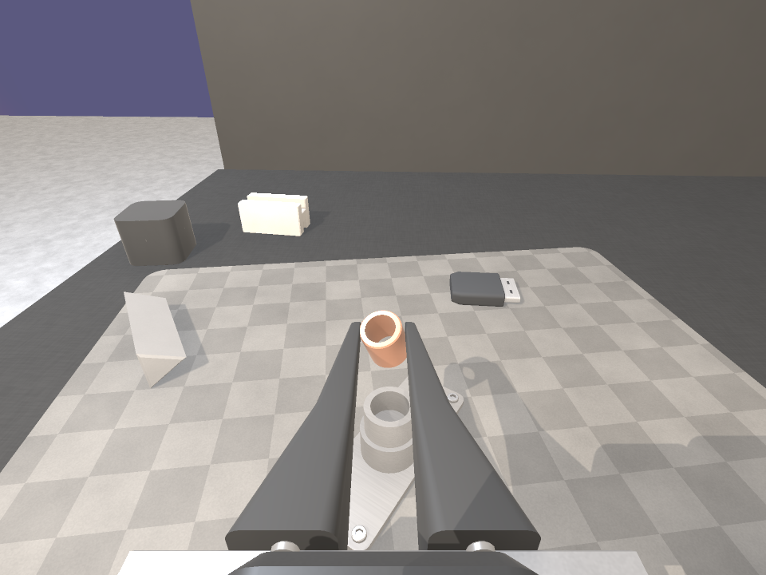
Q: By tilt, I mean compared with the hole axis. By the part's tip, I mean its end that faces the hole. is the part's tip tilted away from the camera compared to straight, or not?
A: yes

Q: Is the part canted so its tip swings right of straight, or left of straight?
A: Right

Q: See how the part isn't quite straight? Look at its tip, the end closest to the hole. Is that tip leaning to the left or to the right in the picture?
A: Right

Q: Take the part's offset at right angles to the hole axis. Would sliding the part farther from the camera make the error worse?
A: Yes

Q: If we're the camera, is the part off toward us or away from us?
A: away from us
